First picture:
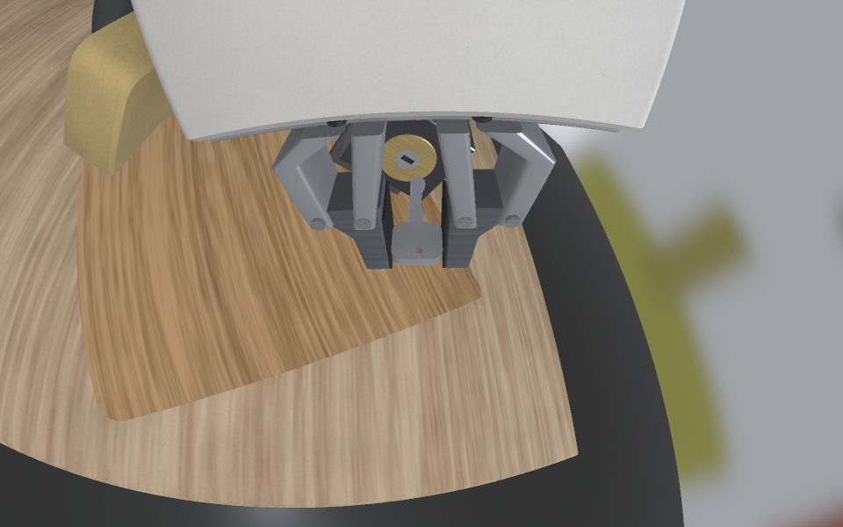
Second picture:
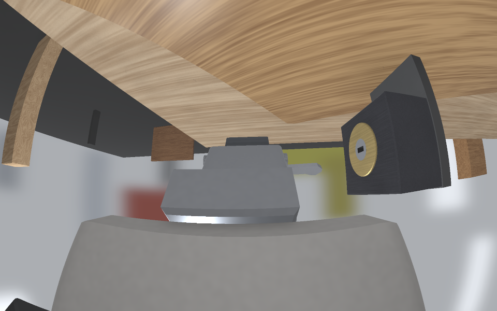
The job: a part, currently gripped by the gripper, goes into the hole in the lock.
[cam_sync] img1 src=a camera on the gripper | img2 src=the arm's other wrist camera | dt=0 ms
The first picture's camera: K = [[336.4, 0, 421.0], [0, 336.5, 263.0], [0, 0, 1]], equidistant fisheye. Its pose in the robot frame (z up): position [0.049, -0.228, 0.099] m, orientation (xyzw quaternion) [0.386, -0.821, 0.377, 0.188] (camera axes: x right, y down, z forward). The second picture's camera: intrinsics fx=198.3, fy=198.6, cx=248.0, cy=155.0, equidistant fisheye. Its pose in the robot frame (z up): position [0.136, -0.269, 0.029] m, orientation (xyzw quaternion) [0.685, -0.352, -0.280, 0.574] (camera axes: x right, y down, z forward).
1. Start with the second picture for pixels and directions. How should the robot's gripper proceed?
Roll the part 38 degrees clockwise, as seen from its back end. Shift the part 10.0 mm up in the image and 1.8 mm away from the camera. Then push it straight in.

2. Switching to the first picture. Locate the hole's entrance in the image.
(407, 159)

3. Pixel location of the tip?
(418, 178)

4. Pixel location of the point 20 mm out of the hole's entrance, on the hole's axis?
(406, 183)

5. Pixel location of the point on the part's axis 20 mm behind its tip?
(417, 207)

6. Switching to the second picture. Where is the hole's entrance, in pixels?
(360, 149)

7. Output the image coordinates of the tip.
(321, 168)

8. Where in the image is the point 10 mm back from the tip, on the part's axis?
(303, 169)

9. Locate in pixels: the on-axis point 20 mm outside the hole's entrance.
(330, 150)

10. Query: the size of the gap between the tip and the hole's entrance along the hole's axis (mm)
26.6

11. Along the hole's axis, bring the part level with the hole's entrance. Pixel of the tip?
(362, 166)

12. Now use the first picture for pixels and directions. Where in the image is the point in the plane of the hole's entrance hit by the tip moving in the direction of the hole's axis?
(418, 147)

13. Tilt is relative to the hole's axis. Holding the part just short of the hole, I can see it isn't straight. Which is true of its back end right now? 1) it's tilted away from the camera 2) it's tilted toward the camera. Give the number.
2
